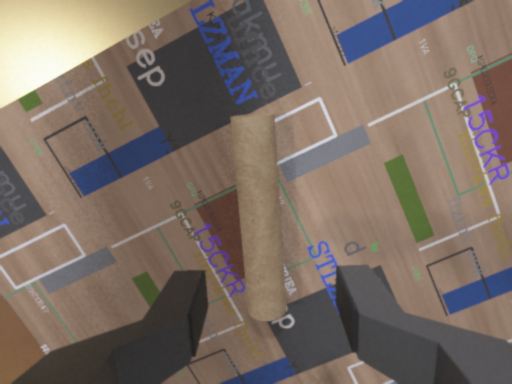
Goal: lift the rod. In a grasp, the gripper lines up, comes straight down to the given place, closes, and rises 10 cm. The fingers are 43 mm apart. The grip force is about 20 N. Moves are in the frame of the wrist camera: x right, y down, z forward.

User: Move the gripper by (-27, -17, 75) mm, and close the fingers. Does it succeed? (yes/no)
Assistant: no

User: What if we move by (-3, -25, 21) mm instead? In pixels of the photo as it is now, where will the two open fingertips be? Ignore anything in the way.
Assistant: (205, 210) and (315, 206)

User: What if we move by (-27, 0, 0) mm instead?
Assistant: (128, 288) and (255, 284)

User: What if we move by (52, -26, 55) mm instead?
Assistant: (328, 204) and (417, 201)

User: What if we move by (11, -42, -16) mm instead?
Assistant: (236, 158) and (385, 152)

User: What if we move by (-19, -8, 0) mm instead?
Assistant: (149, 264) and (277, 260)

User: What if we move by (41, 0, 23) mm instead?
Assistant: (316, 273) and (426, 270)
